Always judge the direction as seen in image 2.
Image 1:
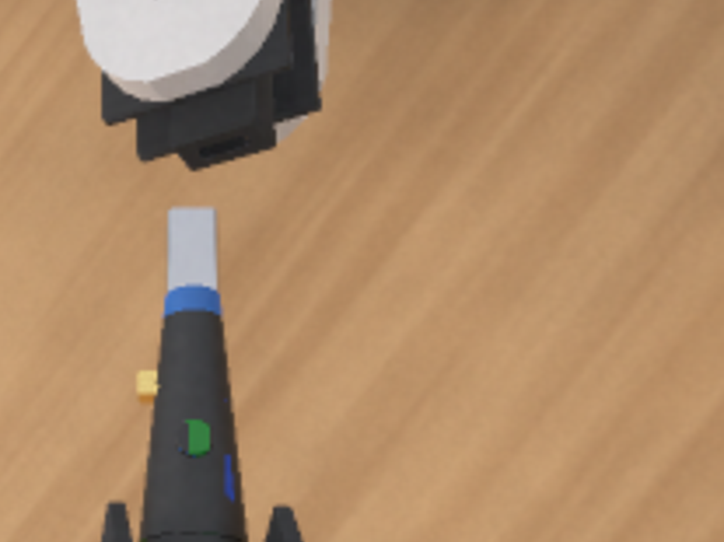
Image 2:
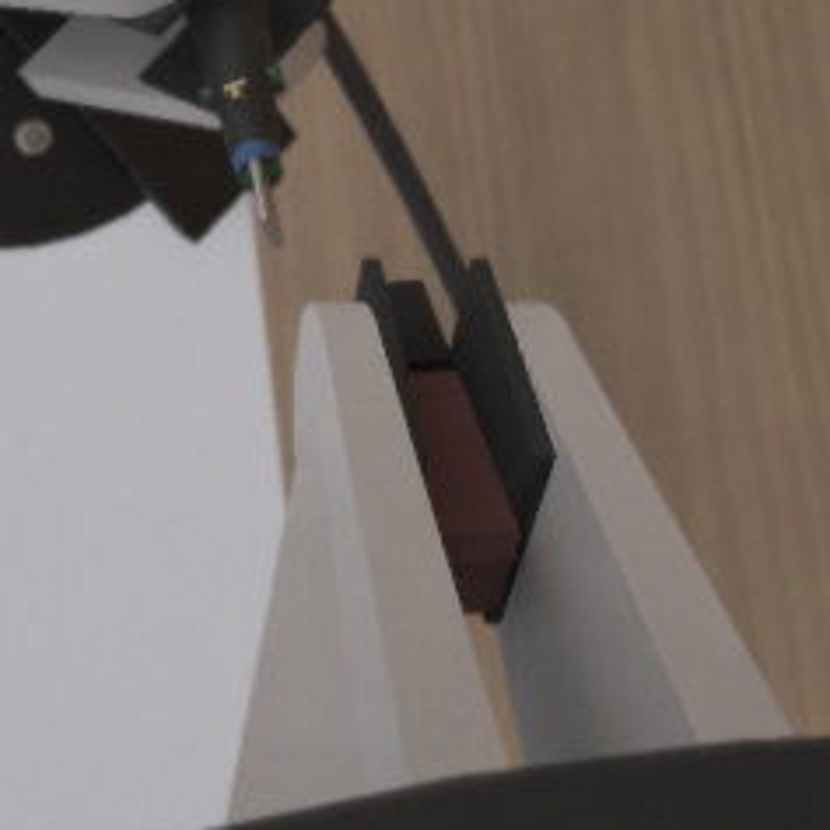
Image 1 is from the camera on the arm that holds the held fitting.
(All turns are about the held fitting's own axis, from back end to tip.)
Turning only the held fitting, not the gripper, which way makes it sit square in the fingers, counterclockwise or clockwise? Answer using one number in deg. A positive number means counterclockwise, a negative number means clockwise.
11
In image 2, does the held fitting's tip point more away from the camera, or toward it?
Toward
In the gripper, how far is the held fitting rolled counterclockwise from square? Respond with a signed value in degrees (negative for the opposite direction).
-11
